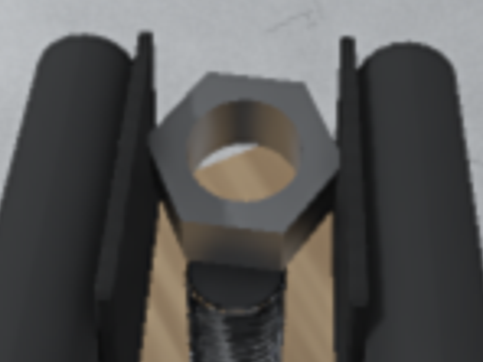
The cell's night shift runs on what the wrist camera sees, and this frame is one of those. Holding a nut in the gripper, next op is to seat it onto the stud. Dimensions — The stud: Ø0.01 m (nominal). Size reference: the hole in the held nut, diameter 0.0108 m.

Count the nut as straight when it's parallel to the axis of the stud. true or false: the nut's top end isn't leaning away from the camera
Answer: true
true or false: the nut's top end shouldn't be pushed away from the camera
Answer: false
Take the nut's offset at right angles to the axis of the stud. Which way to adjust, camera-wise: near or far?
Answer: Near.
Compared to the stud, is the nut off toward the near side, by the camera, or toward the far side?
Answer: Toward the far side, 7 mm.
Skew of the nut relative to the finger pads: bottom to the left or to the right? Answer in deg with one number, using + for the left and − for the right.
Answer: 0
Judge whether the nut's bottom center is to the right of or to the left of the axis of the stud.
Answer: Right
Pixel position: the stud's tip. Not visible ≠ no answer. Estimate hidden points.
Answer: (236, 267)
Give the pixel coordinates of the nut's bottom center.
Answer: (245, 192)
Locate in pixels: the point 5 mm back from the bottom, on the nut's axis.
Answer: (244, 167)
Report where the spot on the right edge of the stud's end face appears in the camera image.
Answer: (286, 267)
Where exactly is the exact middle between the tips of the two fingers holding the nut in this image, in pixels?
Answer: (246, 126)
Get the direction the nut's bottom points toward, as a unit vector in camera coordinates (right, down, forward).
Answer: [-0.01, 0.48, 0.88]
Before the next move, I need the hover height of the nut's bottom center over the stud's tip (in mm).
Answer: 2
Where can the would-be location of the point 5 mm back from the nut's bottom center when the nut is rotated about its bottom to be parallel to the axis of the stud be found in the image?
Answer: (245, 161)
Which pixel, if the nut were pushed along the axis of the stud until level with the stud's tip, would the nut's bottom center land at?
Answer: (245, 206)
